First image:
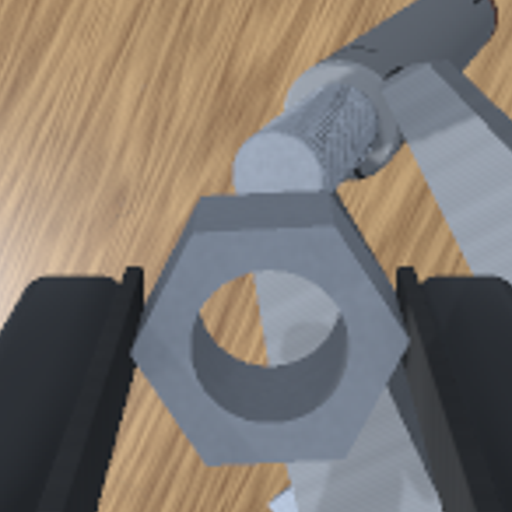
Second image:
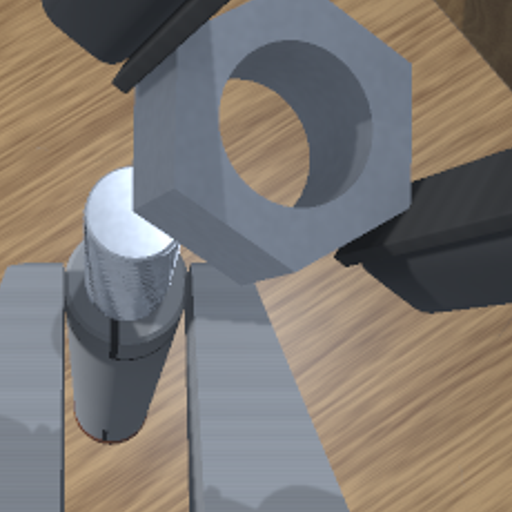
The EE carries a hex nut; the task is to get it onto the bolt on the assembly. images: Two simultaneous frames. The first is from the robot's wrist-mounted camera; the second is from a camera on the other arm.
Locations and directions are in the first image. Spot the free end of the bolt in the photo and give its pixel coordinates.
[277, 178]

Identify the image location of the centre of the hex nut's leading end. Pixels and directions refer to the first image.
[269, 297]

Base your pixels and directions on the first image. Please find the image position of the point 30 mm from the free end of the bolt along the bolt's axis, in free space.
[149, 291]

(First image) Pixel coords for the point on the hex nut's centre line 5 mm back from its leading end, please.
[269, 325]

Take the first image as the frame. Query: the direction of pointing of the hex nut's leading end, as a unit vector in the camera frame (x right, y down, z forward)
[0.00, -0.10, 0.99]

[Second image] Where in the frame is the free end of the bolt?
[135, 212]

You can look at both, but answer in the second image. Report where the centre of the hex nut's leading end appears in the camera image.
[241, 153]

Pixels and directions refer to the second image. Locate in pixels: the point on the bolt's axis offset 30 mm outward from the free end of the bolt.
[154, 62]

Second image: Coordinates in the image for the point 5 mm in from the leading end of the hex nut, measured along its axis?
[272, 137]

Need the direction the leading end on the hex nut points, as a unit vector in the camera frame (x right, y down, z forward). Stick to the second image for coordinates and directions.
[-0.27, 0.04, 0.96]

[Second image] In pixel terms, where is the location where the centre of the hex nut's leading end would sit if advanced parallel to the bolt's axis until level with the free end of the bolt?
[202, 263]

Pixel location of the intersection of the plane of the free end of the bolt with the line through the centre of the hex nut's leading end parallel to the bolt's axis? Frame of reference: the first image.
[355, 194]

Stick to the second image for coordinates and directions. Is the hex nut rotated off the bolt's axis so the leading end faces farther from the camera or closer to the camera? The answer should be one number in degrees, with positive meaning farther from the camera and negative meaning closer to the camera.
+5.7

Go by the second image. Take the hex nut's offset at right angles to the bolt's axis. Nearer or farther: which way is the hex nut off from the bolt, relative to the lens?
Nearer

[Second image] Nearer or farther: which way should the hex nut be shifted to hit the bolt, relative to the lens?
Farther

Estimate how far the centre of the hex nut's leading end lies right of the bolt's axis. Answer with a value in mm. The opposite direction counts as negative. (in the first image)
+8.0

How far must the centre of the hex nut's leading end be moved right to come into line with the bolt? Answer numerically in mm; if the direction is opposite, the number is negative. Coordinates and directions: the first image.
-8.0
